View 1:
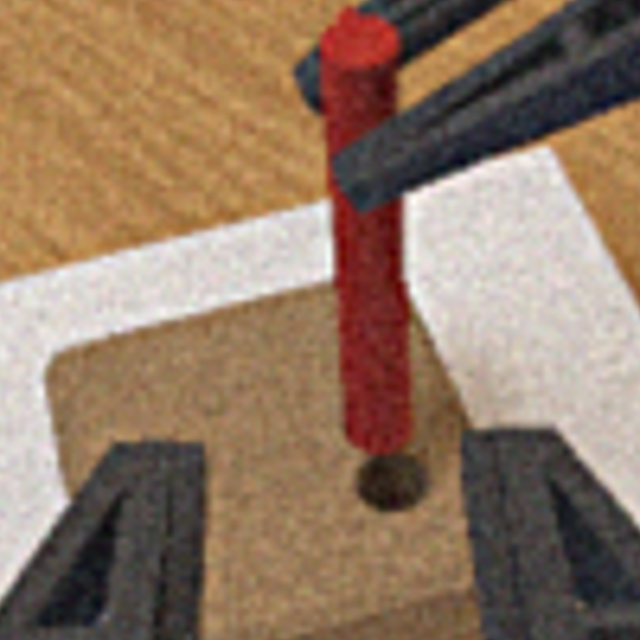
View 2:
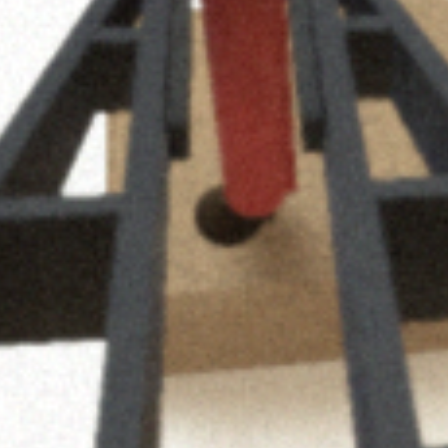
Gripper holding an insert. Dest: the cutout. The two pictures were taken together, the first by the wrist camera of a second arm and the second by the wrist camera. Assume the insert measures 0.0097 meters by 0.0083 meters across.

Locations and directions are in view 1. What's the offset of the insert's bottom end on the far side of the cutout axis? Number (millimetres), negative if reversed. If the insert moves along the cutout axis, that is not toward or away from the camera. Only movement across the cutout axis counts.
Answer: 4

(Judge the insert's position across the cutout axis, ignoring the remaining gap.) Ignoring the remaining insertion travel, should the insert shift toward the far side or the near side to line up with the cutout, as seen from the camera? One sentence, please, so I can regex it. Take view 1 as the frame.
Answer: It should shift toward the near side.

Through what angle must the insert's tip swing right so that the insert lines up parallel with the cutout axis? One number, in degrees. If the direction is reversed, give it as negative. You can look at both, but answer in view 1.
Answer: 0

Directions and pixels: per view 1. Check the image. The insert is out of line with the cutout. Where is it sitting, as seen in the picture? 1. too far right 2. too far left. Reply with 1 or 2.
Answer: 2

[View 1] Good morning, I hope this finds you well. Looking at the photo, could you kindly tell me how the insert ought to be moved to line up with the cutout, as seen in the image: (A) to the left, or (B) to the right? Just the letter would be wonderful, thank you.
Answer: B

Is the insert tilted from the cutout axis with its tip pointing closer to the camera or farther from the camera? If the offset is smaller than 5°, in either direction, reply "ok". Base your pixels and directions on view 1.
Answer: ok

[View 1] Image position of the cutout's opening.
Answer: (393, 481)

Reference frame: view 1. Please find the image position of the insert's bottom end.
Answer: (378, 429)

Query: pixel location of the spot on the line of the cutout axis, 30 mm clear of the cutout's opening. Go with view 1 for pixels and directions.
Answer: (383, 305)

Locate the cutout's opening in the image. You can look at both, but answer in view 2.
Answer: (229, 214)

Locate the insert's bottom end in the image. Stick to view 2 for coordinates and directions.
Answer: (255, 189)

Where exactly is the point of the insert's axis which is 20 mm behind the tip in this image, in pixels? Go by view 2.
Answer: (247, 107)

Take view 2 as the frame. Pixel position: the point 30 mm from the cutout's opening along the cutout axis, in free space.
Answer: (219, 92)

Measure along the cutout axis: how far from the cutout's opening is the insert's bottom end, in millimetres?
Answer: 5 mm

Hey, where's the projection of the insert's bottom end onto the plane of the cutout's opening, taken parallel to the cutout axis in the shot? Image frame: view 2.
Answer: (257, 210)

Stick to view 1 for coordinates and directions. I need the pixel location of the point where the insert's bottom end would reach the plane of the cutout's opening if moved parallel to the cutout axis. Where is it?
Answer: (380, 460)
